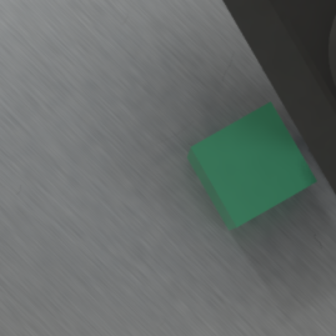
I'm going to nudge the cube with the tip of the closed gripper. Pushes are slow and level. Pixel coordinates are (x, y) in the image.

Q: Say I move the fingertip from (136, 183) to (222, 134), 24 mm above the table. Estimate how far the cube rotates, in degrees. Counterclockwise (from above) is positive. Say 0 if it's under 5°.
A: -35
